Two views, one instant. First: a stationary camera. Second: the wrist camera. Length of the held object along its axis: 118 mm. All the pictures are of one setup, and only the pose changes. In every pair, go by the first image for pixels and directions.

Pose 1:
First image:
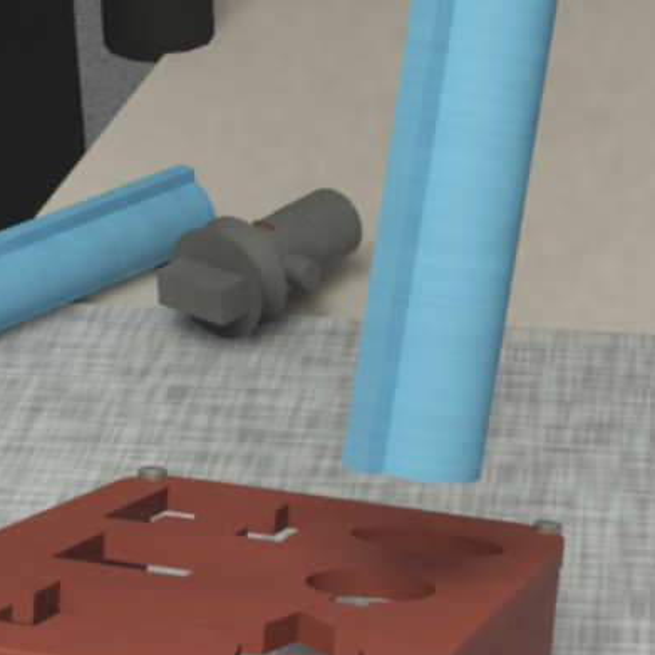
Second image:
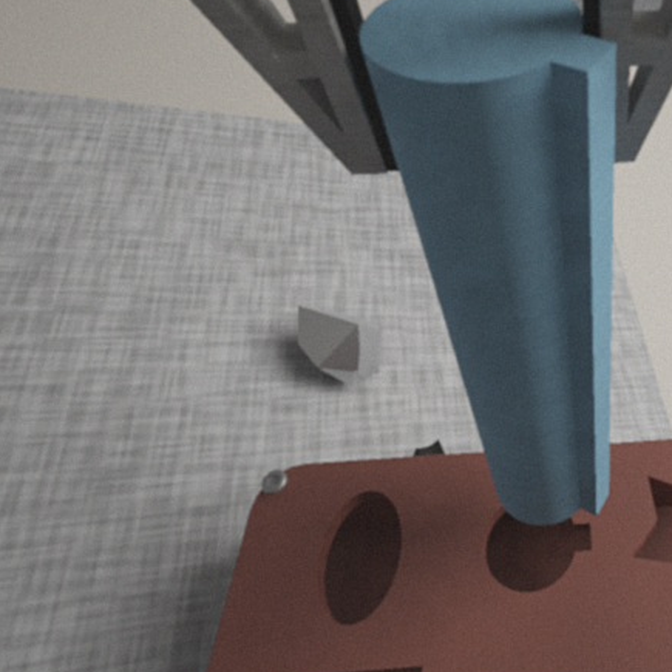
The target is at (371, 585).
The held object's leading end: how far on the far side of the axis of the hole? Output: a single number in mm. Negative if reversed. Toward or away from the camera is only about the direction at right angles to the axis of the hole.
-7.6
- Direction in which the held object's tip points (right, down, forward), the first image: [-0.18, 0.97, 0.18]

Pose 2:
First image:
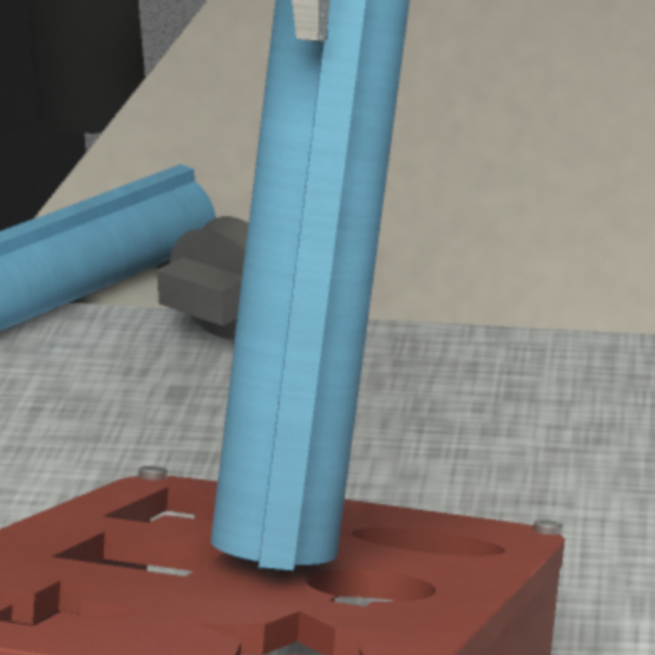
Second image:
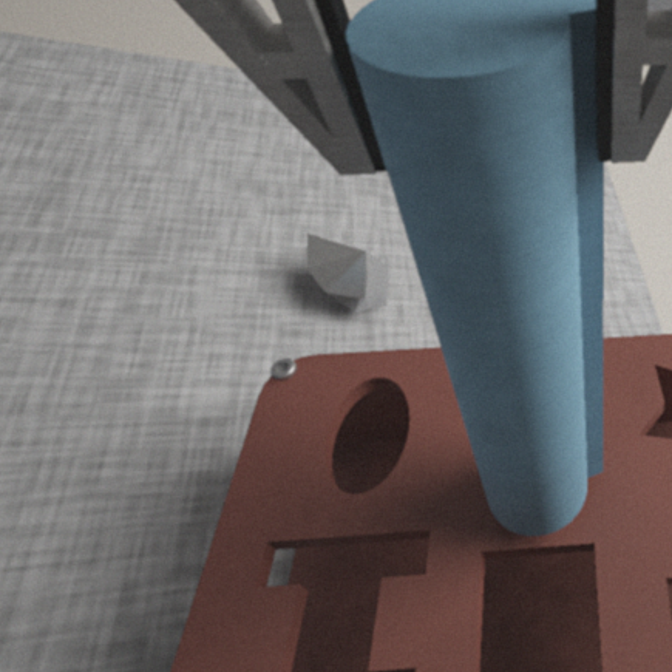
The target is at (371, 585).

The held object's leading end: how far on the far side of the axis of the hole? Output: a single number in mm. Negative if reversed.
5.2
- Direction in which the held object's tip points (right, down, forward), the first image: [-0.16, 0.97, 0.18]

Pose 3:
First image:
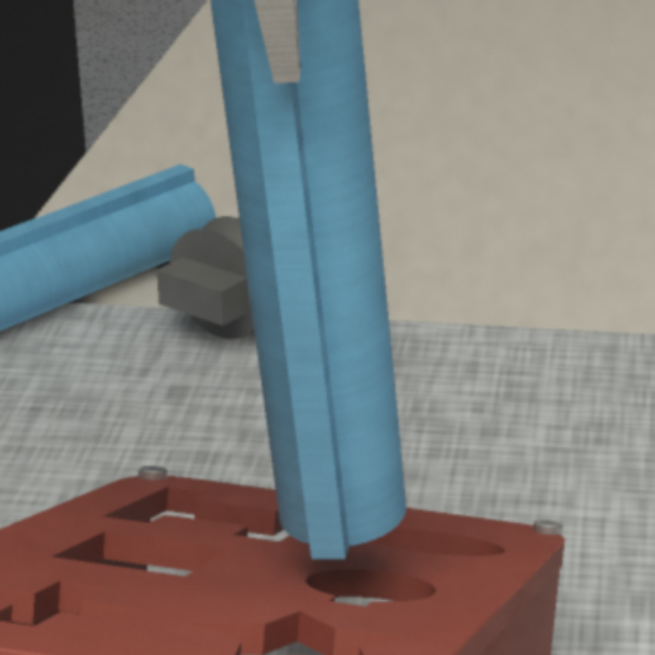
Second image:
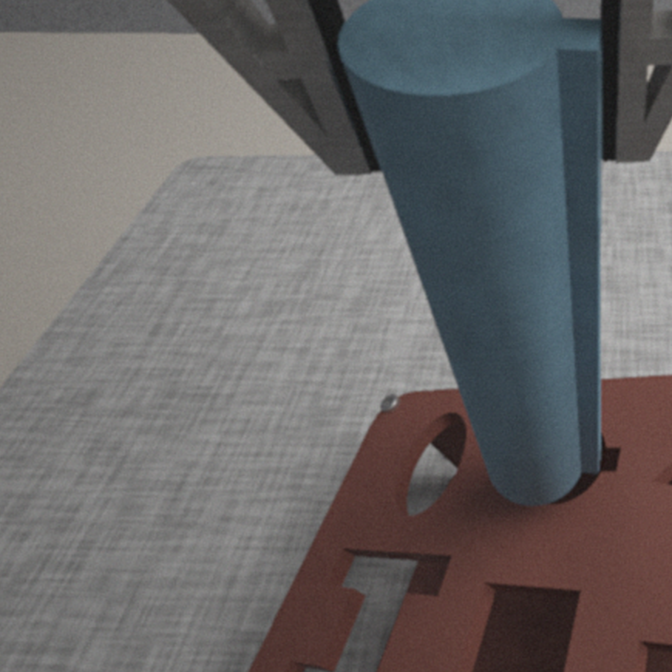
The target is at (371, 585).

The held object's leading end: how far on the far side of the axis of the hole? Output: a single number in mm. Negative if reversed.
1.3
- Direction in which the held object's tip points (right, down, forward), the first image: [0.01, 0.84, 0.54]

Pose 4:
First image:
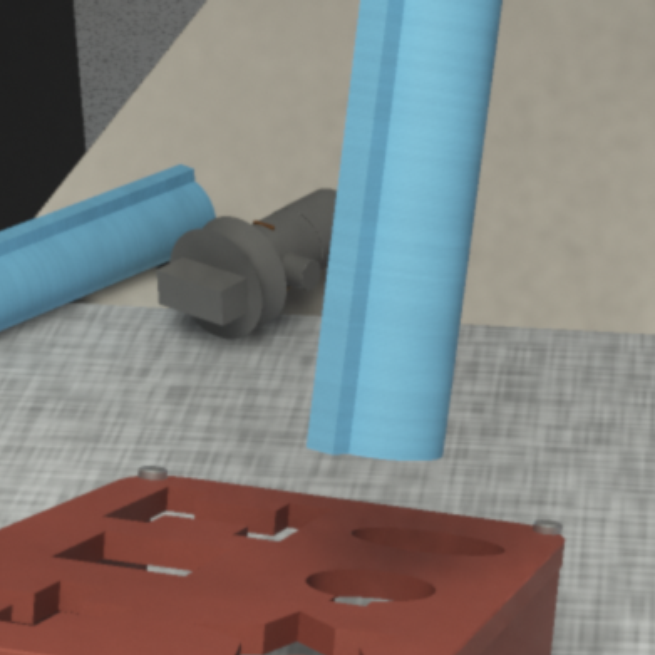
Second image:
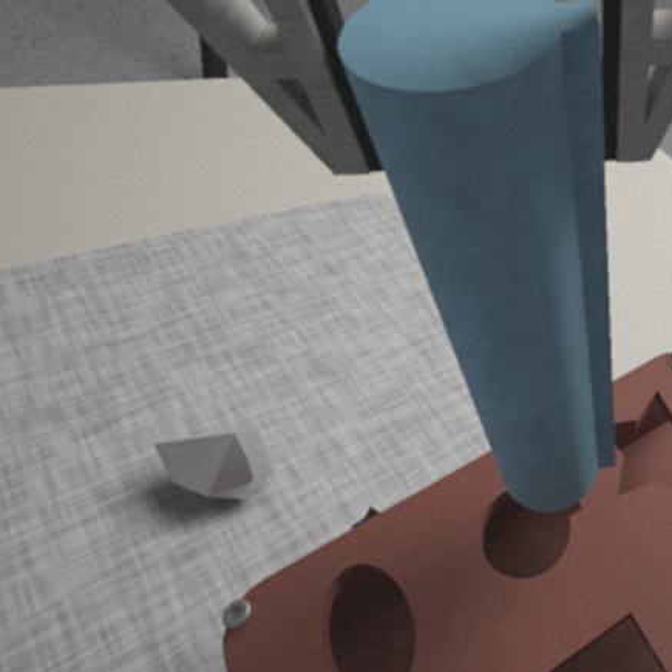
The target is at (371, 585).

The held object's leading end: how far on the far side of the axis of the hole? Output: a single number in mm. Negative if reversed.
-11.1
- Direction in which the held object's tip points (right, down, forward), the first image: [-0.15, 0.98, 0.16]

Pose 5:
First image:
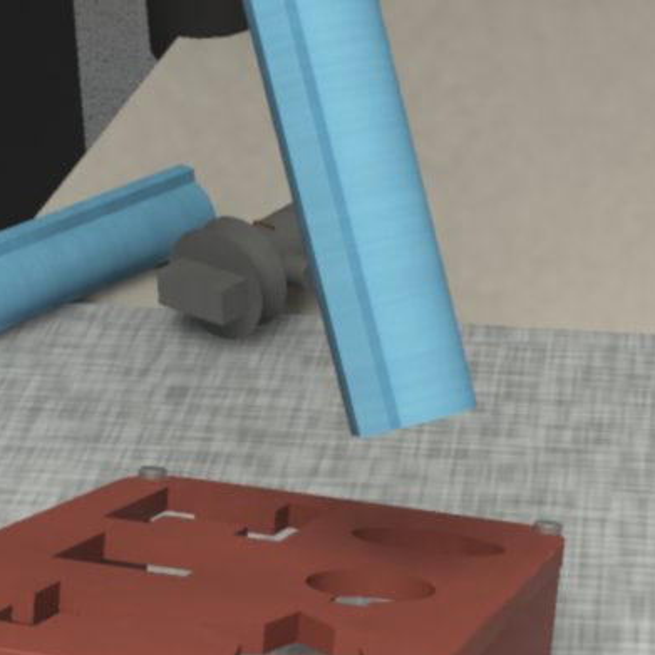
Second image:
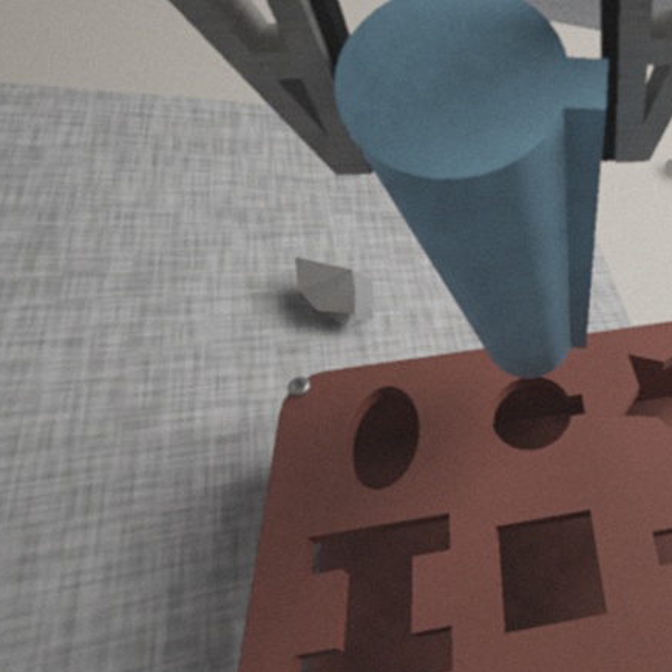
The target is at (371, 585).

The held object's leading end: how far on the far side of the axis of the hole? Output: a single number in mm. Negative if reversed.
-4.3
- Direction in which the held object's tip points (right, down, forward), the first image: [0.23, 0.97, 0.11]
